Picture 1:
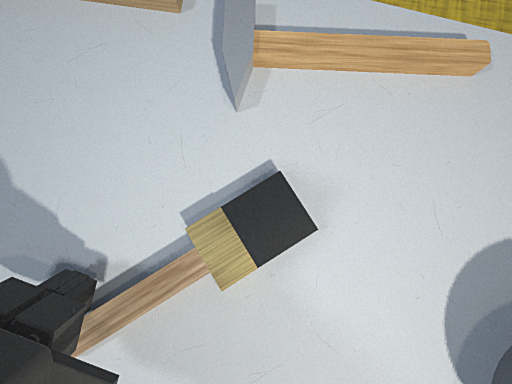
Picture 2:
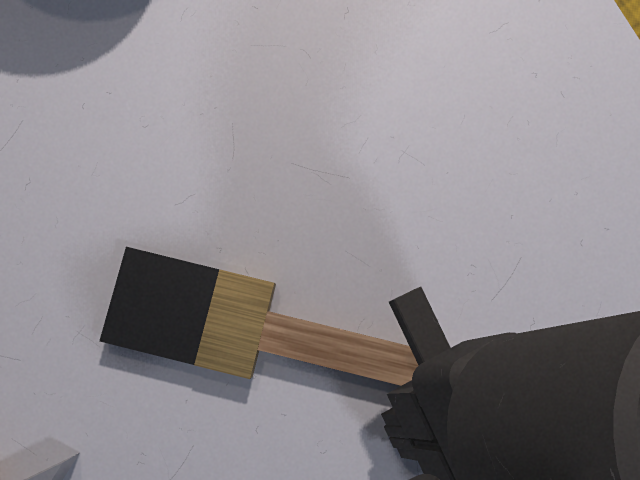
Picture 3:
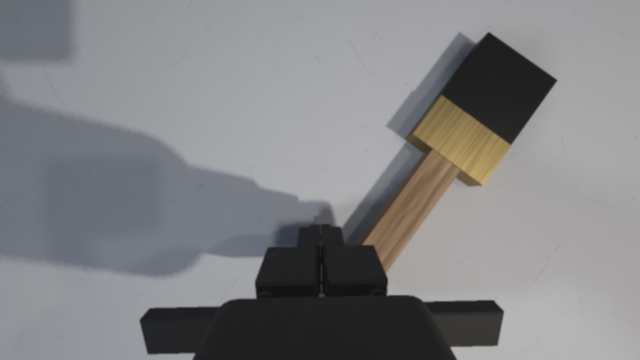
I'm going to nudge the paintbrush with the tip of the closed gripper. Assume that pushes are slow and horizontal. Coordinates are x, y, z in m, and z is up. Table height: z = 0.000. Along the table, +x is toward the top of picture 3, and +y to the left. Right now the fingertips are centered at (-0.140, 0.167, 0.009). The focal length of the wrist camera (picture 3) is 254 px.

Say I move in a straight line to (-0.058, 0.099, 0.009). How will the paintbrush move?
It slides, and turns clockwise by about 15° (seen from above).

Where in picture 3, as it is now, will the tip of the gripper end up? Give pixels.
(444, 93)

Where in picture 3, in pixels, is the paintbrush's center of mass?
(441, 161)

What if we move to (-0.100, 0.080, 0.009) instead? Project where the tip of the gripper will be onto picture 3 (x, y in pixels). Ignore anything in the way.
(484, 170)
